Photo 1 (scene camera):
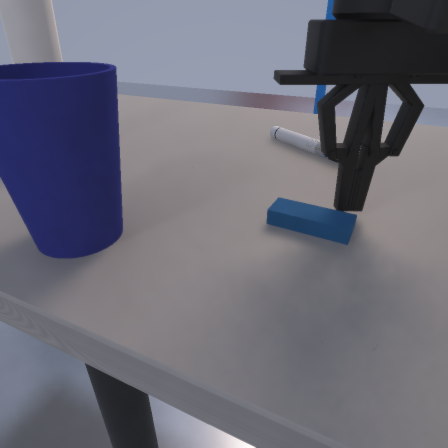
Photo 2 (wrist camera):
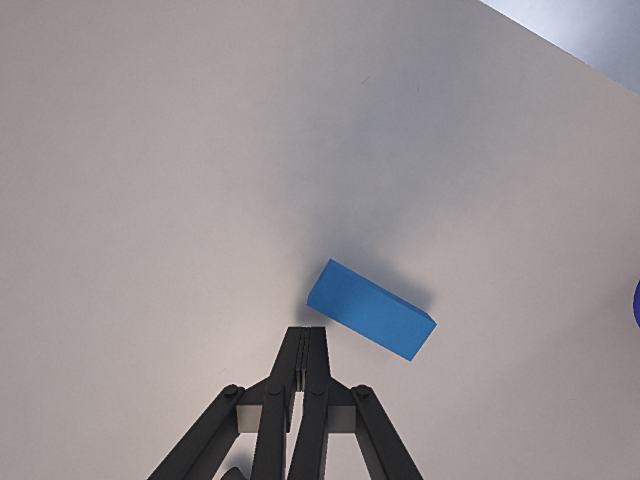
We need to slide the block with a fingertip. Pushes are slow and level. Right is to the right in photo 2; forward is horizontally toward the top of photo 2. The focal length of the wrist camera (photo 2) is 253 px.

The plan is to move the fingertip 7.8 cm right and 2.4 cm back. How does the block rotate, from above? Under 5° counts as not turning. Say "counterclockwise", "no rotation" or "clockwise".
no rotation
